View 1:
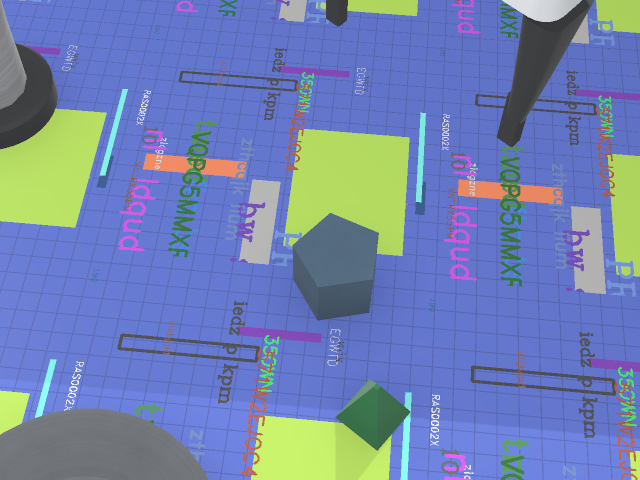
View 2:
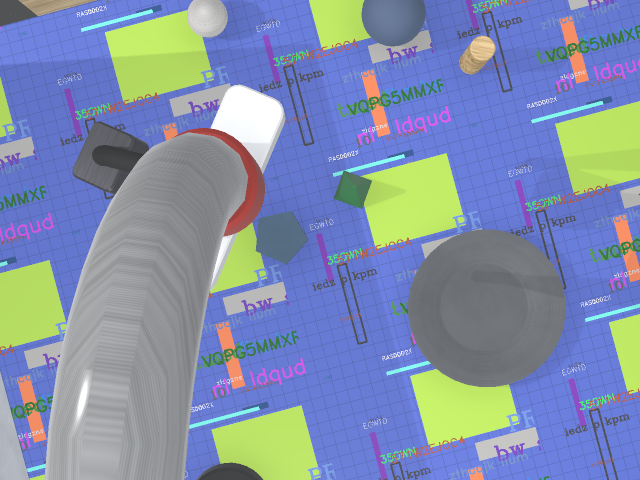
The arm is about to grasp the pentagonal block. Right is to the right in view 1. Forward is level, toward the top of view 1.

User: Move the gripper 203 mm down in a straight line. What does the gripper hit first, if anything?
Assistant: The table
